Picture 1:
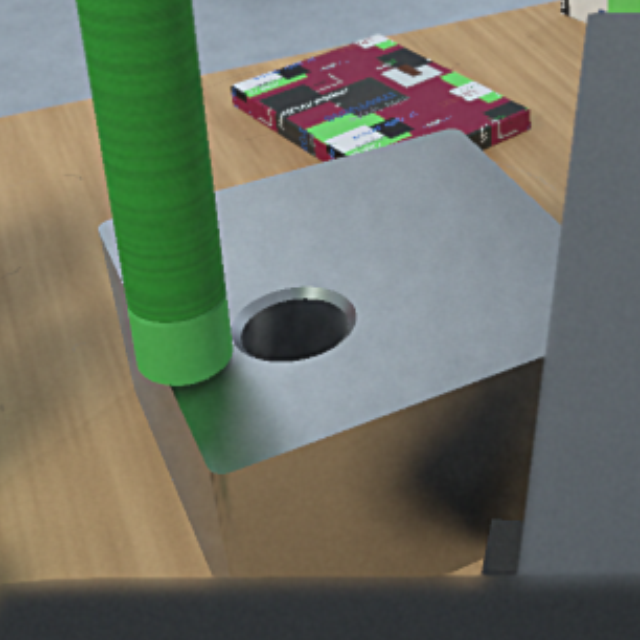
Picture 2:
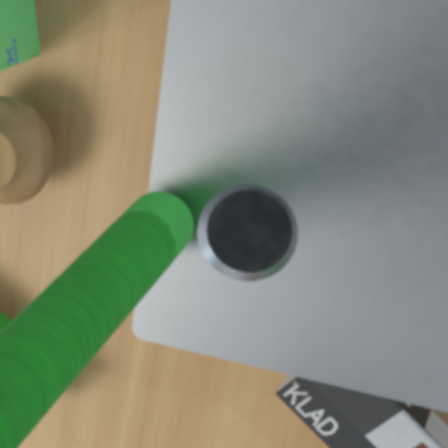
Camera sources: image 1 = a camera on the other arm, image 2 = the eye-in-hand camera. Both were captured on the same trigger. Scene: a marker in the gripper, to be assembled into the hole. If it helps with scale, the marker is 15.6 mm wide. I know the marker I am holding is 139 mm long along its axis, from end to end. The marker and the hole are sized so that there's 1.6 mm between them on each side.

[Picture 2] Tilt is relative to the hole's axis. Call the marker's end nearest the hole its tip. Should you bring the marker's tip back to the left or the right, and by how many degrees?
The right, 2°
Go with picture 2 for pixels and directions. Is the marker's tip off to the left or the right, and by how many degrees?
The left, 2°
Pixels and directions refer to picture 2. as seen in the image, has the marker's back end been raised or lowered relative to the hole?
it's been lowered.
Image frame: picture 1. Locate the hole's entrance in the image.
(294, 322)
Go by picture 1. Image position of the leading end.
(186, 358)
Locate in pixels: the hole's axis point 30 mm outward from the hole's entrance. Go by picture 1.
(273, 177)
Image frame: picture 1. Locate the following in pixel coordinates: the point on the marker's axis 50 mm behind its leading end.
(148, 99)
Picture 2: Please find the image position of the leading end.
(161, 223)
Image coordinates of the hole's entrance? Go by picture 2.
(246, 234)
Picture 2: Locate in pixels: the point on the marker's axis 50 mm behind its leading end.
(78, 312)
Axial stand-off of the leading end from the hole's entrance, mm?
0.5 mm
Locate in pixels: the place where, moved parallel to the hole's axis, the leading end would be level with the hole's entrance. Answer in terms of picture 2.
(161, 222)
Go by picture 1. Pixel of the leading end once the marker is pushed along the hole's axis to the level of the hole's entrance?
(186, 361)
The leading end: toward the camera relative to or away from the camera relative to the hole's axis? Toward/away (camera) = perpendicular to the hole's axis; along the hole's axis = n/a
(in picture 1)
toward
